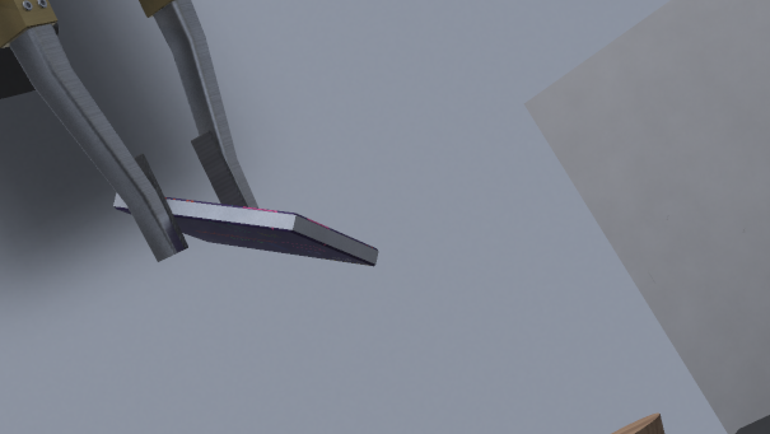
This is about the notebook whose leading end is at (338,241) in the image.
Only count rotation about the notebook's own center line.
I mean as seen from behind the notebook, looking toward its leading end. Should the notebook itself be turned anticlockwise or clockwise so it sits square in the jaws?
Clockwise

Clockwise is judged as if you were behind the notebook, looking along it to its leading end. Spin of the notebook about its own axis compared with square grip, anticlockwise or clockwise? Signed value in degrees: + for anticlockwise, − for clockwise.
29

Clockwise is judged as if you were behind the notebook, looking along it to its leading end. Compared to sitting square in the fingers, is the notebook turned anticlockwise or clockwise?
Anticlockwise
